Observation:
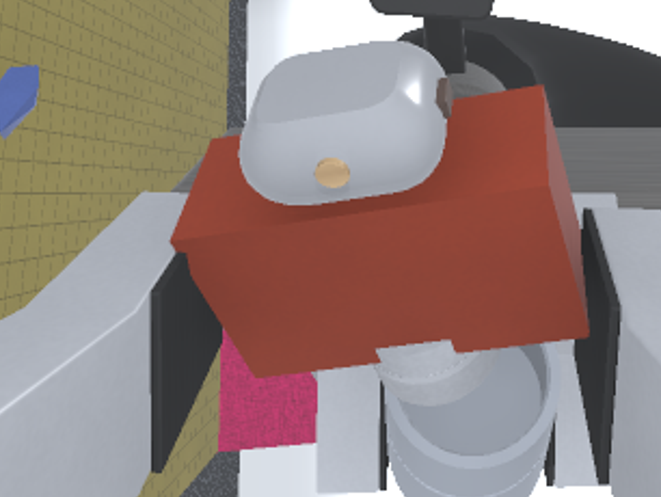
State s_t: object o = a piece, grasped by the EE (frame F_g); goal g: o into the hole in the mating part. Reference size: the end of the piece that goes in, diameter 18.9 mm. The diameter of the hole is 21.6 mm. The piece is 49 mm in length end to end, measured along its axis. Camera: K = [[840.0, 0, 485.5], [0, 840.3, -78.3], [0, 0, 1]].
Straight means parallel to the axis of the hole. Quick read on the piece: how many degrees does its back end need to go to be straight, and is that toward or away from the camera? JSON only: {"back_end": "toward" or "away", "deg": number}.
{"back_end": "toward", "deg": 7}
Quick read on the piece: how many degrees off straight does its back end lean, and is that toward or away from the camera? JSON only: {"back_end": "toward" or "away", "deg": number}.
{"back_end": "away", "deg": 7}
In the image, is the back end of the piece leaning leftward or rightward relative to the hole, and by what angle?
Leftward, 16°
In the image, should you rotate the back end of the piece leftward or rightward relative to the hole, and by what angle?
Rightward, 16°
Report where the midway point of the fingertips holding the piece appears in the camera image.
x=401, y=275
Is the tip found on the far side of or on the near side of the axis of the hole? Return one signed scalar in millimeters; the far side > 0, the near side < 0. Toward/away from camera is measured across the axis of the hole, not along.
1
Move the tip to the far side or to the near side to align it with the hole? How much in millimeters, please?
1 mm to the near side
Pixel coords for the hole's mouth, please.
x=472, y=369
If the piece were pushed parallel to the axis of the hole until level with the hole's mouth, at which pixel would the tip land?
x=440, y=359
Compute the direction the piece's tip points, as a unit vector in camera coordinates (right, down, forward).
[0.23, 0.84, 0.49]
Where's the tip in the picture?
x=440, y=341
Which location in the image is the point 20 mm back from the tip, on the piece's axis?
x=401, y=249
